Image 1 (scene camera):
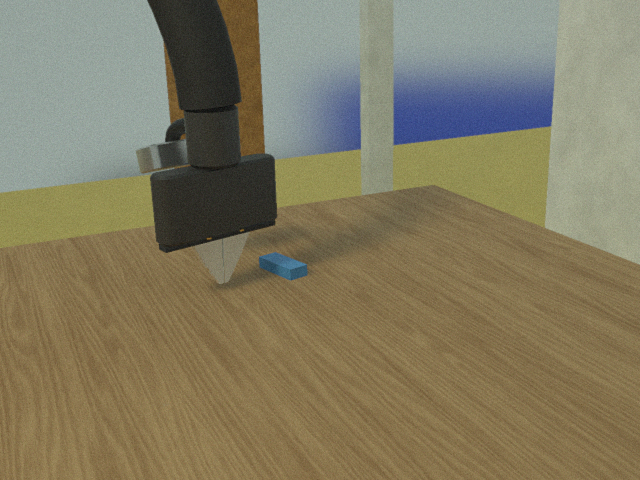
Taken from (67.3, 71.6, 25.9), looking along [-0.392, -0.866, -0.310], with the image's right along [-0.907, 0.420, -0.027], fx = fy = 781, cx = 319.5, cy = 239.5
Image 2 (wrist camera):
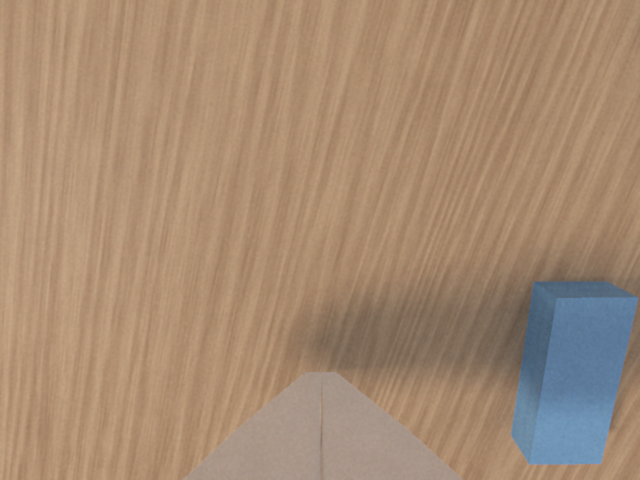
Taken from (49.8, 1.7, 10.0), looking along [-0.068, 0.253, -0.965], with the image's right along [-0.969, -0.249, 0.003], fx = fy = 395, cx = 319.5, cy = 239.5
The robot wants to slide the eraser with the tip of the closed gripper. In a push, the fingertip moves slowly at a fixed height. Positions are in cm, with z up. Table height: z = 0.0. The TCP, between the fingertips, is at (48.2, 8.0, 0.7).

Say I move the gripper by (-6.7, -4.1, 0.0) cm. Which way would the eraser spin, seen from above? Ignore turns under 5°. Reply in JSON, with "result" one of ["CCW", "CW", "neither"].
{"result": "CW"}

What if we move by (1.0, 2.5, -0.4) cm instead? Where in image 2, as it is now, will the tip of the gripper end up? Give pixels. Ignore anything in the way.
(268, 433)

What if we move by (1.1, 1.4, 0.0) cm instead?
(268, 414)

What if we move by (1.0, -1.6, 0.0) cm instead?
(298, 317)

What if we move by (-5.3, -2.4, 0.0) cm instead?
(535, 346)
